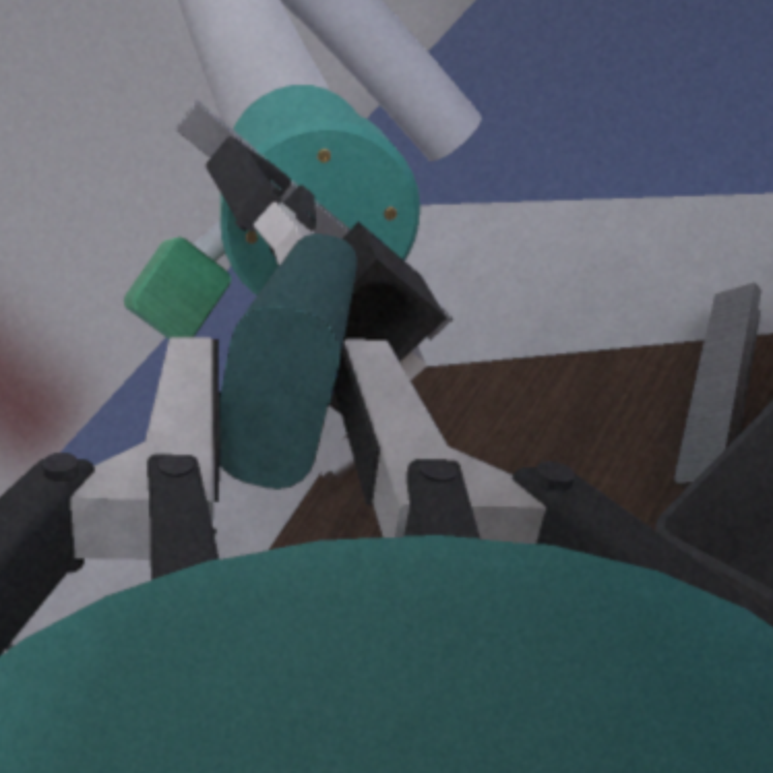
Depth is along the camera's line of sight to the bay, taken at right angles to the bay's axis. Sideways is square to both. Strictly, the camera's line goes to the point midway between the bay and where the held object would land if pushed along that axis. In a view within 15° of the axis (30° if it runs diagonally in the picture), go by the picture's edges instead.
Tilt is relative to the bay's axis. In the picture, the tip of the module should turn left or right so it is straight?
left
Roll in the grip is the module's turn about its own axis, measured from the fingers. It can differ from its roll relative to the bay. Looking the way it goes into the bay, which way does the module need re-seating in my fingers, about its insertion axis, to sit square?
Counterclockwise
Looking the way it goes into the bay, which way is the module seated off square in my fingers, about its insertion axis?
Clockwise
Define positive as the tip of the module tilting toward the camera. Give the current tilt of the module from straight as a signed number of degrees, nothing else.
-15
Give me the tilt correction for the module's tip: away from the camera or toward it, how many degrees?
Toward the camera, 15°
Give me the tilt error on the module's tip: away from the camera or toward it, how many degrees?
Away from the camera, 15°
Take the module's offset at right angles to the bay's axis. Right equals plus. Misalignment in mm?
-7.0 mm
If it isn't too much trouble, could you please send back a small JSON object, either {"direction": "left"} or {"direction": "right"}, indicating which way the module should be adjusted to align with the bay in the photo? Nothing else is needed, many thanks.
{"direction": "right"}
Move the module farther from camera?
Yes
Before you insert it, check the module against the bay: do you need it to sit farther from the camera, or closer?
Farther
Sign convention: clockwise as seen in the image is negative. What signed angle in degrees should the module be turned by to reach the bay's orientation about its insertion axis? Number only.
-31
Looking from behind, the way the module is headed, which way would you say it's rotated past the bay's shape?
Counterclockwise.
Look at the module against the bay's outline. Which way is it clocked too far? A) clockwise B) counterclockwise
B
